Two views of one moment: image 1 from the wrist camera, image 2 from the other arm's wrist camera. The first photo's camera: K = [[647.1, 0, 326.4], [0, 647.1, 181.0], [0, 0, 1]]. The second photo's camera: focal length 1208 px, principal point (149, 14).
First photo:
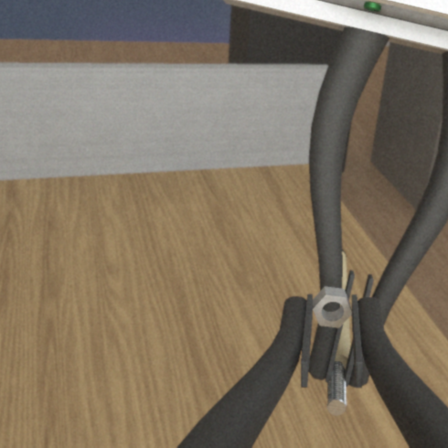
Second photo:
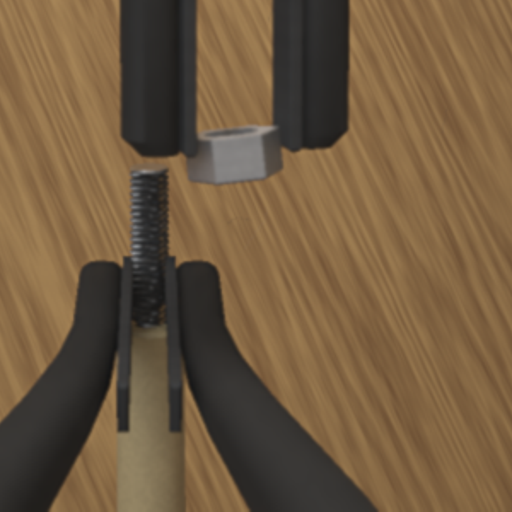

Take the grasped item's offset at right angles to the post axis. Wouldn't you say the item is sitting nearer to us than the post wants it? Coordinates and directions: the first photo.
Yes
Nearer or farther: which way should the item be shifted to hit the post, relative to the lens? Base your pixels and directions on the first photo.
Farther
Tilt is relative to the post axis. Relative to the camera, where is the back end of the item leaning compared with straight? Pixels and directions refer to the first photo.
Away from the camera
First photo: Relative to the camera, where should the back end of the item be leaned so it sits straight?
Toward the camera
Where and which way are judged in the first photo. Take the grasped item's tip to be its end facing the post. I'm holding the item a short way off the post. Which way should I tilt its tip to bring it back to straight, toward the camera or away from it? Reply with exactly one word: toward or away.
away
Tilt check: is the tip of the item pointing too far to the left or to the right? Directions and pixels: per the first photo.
left
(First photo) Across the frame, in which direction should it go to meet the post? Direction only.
right
